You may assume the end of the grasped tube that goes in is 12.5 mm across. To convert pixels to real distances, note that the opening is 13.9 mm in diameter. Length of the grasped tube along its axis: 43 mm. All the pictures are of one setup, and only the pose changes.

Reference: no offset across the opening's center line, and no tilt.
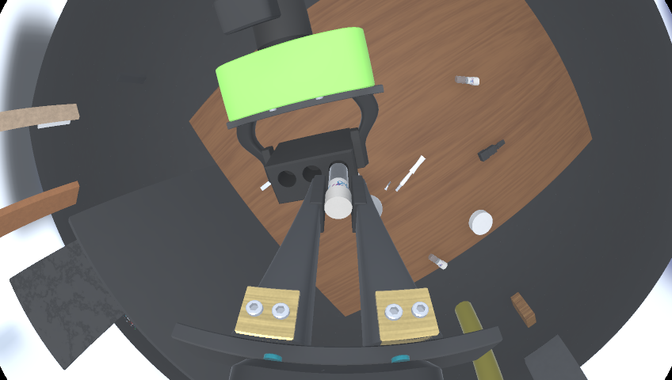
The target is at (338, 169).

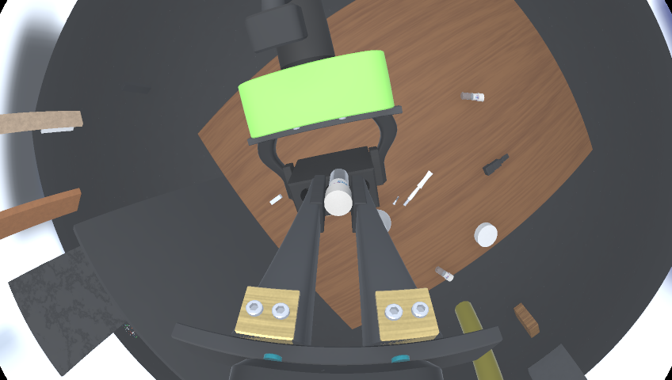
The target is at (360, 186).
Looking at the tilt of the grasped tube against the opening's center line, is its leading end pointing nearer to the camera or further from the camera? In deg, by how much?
6.9 degrees further

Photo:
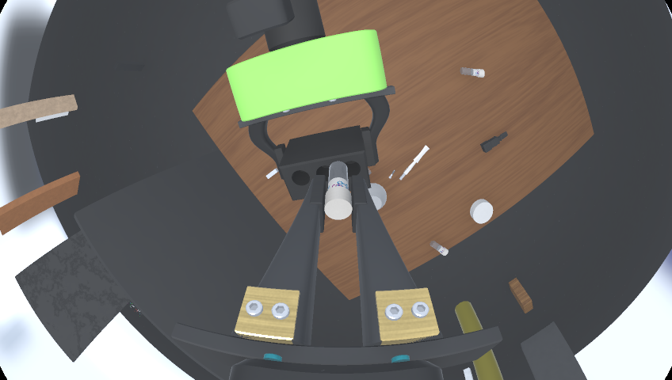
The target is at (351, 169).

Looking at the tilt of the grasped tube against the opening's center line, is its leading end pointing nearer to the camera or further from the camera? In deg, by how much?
1.2 degrees further

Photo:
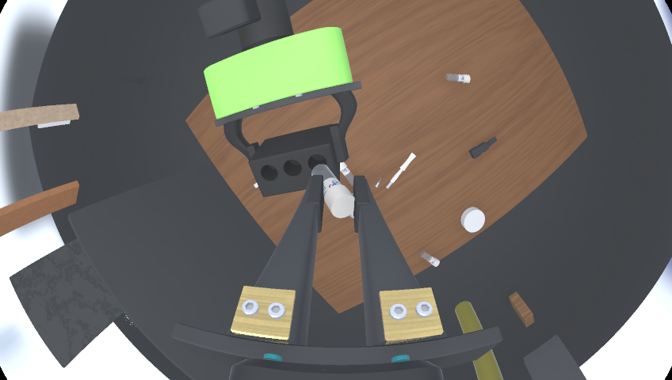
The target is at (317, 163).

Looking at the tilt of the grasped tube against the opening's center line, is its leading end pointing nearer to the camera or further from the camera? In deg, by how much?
4.5 degrees further

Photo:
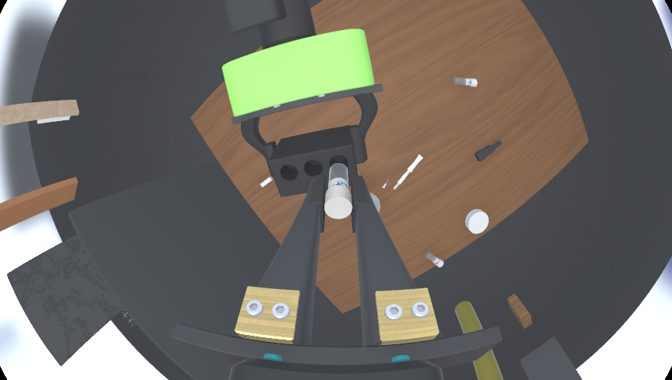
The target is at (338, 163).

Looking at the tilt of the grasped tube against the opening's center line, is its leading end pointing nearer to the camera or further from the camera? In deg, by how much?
0.0 degrees

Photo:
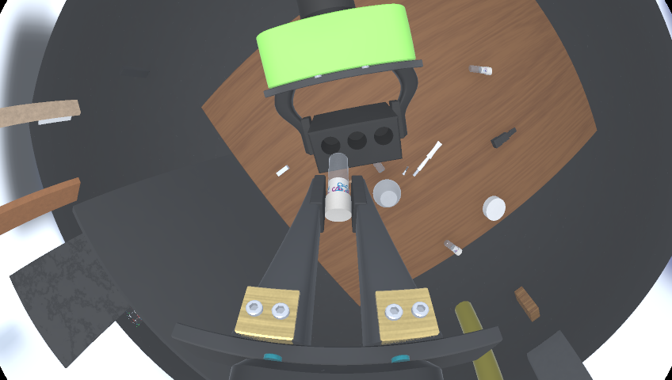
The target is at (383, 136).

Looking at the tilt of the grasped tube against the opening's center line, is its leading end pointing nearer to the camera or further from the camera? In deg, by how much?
20.2 degrees nearer

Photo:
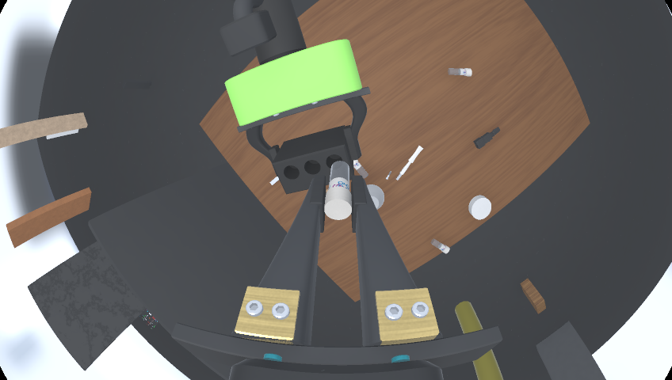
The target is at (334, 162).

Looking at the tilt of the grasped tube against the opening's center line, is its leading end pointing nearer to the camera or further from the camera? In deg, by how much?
2.3 degrees nearer

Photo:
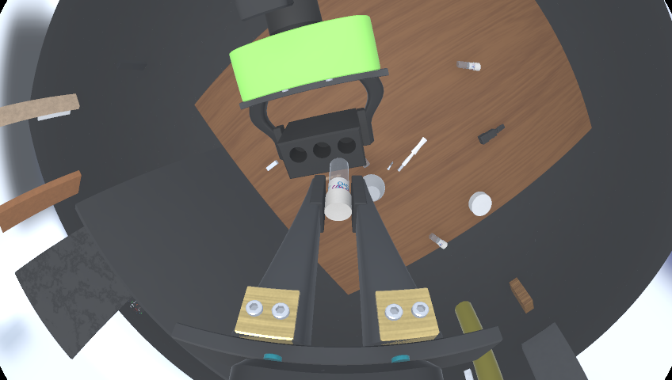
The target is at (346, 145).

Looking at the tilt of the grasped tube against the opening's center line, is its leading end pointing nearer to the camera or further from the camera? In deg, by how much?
6.1 degrees nearer
